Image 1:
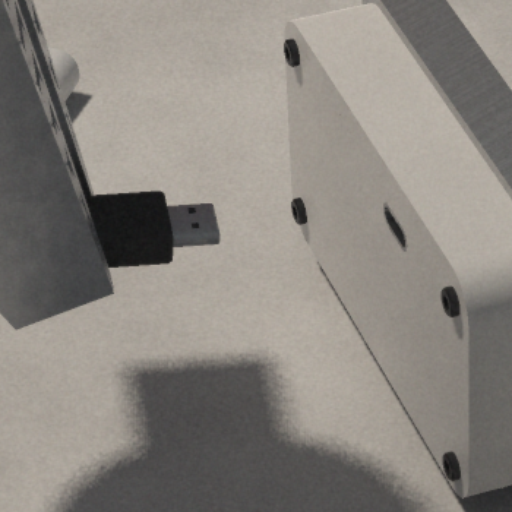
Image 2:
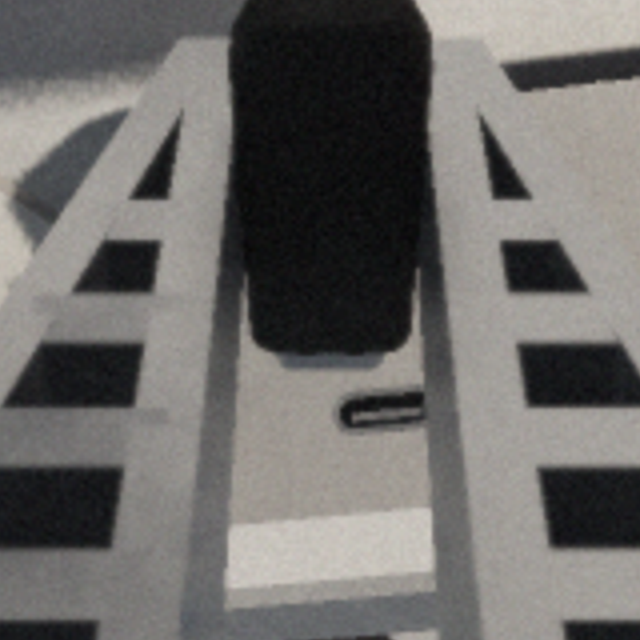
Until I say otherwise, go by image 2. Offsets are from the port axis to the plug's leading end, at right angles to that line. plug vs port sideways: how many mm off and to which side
3 mm, left

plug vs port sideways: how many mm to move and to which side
3 mm, right

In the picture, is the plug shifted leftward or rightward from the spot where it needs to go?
It's shifted leftward.

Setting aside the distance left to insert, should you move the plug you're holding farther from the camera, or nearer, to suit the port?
Farther

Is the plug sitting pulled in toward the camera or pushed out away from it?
Pulled in toward the camera, 8 mm.

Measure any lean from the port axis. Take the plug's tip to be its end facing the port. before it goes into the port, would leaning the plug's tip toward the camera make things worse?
no

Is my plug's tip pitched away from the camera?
Yes.

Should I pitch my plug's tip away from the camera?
No.

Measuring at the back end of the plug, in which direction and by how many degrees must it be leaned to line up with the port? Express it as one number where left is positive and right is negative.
+8.5°

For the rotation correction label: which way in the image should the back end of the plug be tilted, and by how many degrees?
Left, 8.5°
